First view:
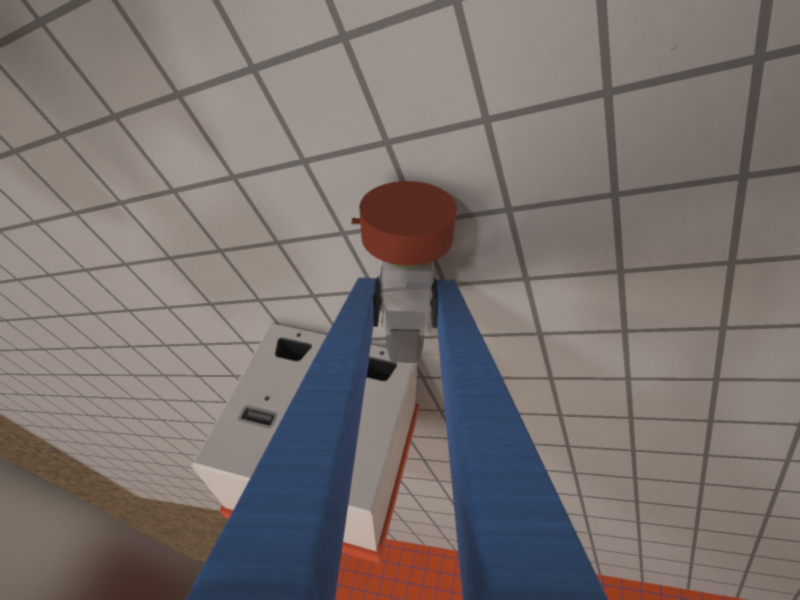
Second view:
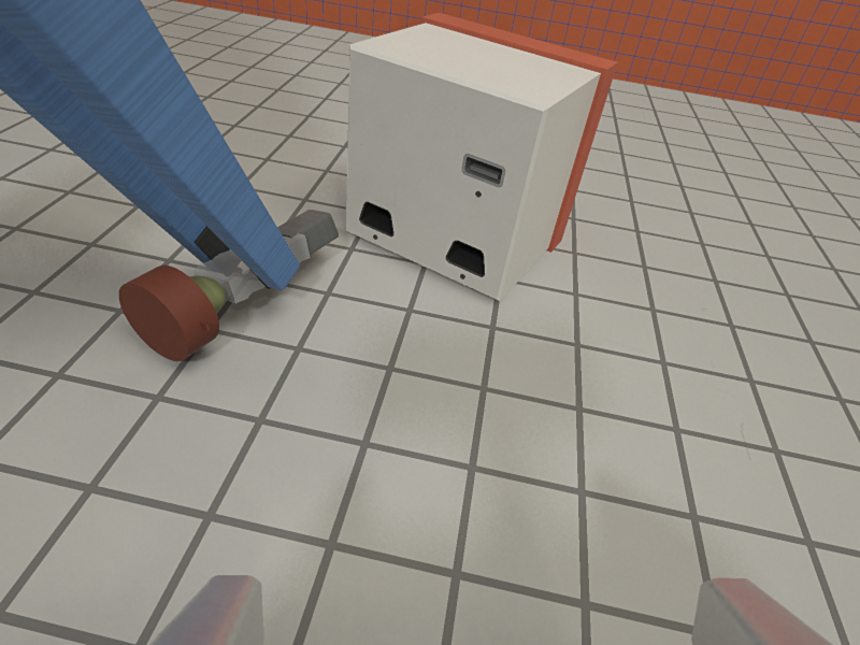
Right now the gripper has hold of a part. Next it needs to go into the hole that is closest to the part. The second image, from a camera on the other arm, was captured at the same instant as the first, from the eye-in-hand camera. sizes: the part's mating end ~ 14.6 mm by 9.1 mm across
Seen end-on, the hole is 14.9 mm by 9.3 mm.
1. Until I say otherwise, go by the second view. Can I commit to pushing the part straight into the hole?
Not yet. Twist the part 13° clockwise, as seen from its rear end. Move the part 9.0 mm toward the bottom of the picture and 8.0 mm to the near side. Then push it straight in.

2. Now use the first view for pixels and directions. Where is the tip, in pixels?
(404, 353)

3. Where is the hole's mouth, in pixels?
(376, 368)

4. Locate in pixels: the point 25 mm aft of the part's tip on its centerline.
(405, 311)

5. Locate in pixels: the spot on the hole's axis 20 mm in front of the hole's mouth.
(374, 340)

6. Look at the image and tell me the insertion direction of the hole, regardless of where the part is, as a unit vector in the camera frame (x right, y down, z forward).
[-0.01, 0.66, 0.75]

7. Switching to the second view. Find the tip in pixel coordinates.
(322, 222)

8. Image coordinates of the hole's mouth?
(376, 218)

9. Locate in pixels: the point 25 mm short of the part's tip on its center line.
(271, 252)

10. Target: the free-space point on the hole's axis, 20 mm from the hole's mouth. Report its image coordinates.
(342, 240)

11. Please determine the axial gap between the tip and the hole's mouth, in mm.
16.6

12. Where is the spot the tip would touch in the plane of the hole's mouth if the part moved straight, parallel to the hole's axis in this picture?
(350, 205)

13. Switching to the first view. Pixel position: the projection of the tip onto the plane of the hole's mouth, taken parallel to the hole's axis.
(404, 376)
